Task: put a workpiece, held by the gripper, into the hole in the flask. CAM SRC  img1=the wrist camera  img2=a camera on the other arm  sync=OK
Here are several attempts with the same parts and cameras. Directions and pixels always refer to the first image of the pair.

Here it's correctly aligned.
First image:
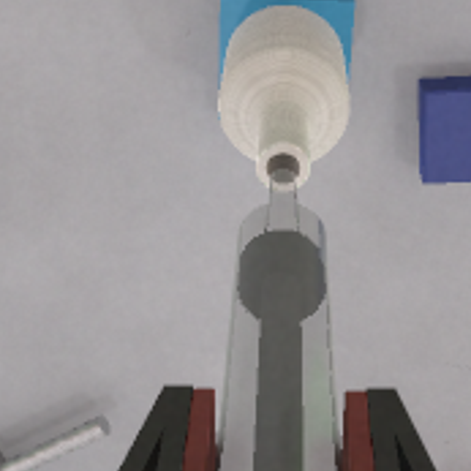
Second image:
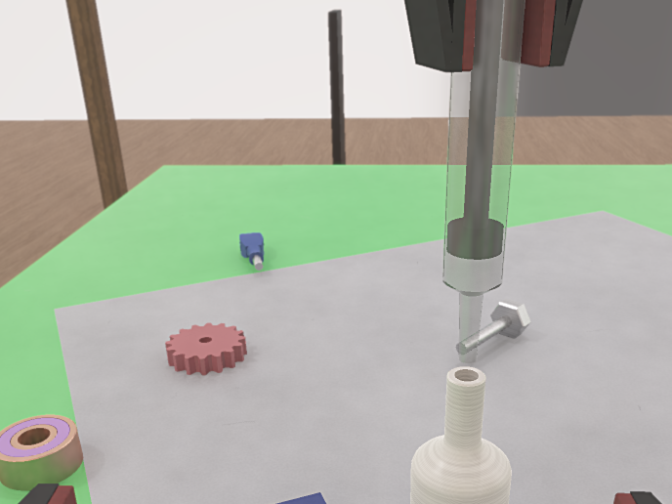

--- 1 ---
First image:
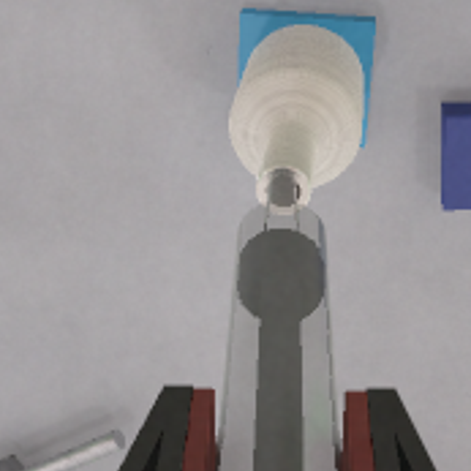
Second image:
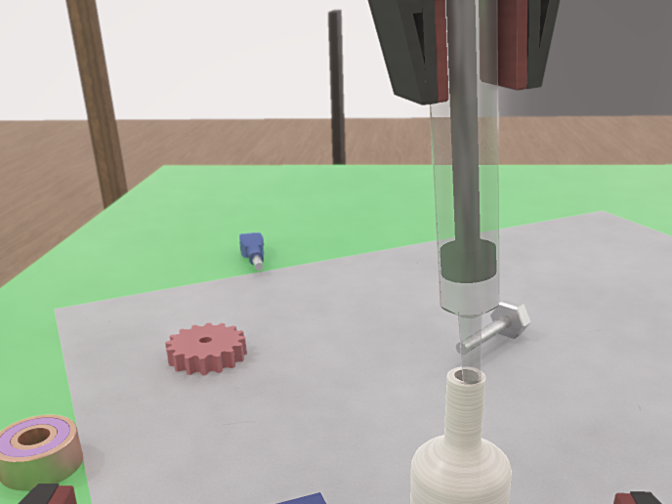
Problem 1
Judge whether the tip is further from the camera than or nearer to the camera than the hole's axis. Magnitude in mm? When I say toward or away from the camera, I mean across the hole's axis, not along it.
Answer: Nearer, 2.7 mm
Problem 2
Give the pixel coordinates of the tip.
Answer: (282, 178)
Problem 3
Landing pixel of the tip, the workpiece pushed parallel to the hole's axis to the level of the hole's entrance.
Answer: (282, 177)

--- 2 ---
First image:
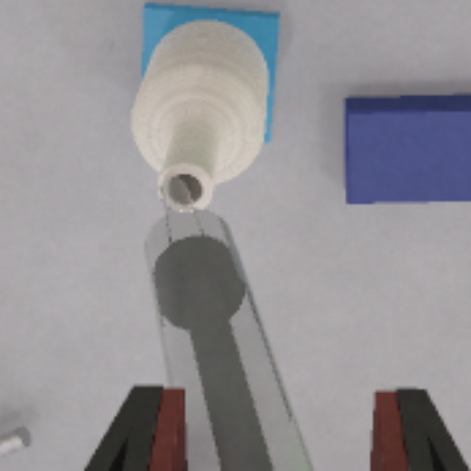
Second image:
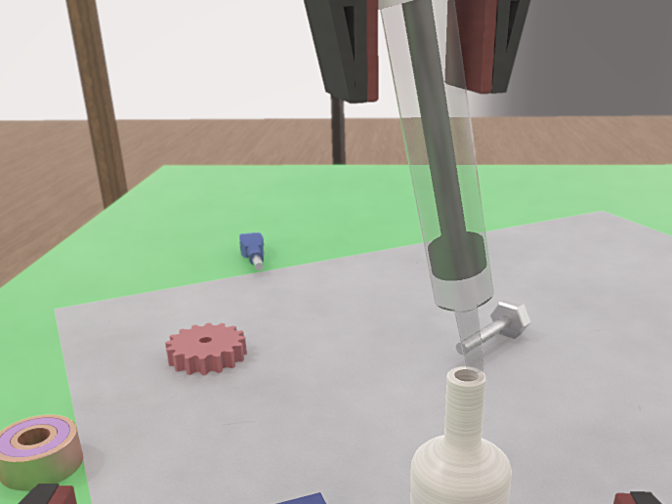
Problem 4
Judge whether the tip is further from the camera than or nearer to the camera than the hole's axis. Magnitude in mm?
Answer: Nearer, 0.9 mm
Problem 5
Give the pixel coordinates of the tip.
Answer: (173, 189)
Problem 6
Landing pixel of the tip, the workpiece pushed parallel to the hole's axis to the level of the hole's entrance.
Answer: (175, 183)

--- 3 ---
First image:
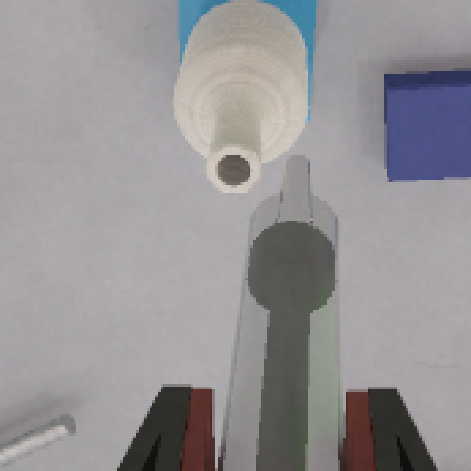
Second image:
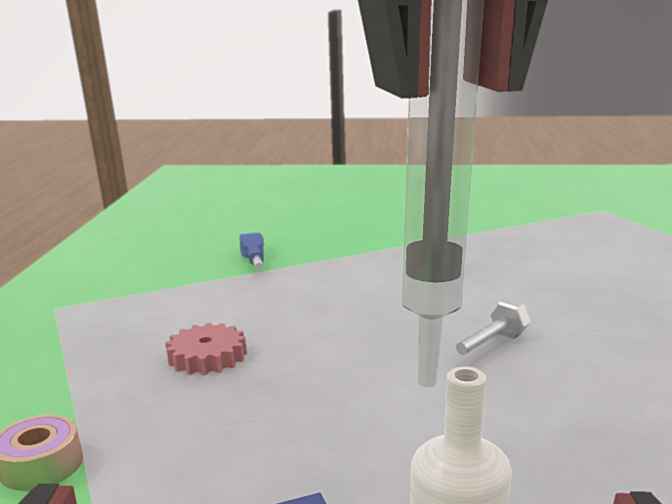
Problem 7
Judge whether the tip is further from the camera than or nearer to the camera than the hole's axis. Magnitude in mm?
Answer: Nearer, 1.7 mm
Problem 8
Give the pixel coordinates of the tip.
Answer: (297, 166)
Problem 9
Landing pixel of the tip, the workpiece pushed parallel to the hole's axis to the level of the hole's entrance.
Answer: (297, 164)

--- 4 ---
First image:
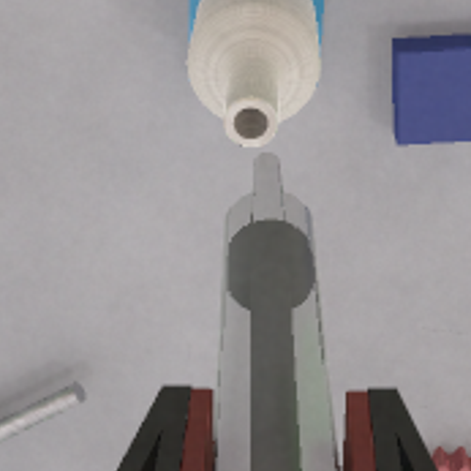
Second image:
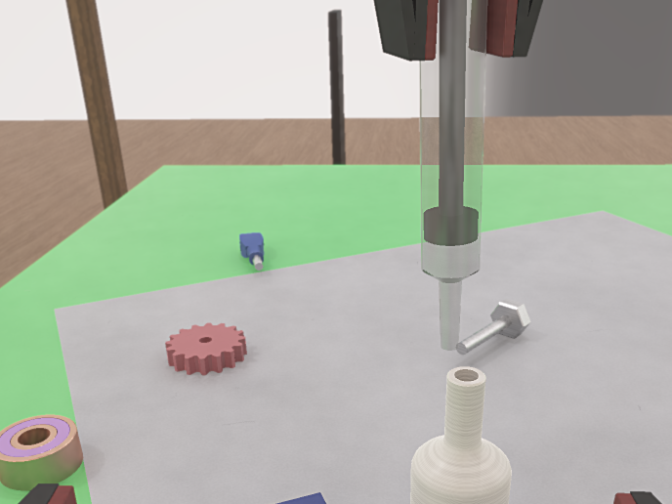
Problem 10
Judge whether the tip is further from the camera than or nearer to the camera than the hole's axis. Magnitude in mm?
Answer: Further, 4.7 mm
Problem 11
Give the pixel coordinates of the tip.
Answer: (266, 163)
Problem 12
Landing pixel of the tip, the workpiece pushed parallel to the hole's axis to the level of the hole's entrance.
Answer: (267, 147)

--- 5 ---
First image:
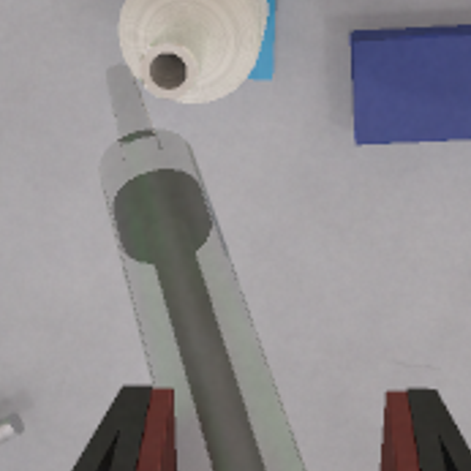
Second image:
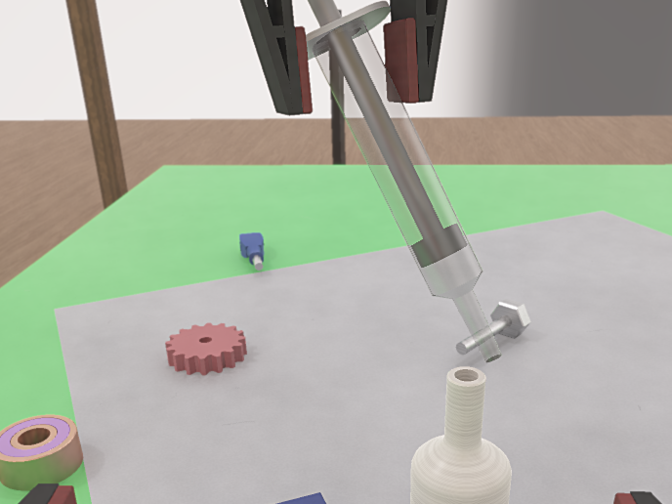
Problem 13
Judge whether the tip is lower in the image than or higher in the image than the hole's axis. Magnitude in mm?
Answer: Higher, 0.1 mm
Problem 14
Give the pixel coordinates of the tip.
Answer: (119, 75)
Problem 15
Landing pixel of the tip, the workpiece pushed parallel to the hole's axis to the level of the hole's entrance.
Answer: (123, 70)
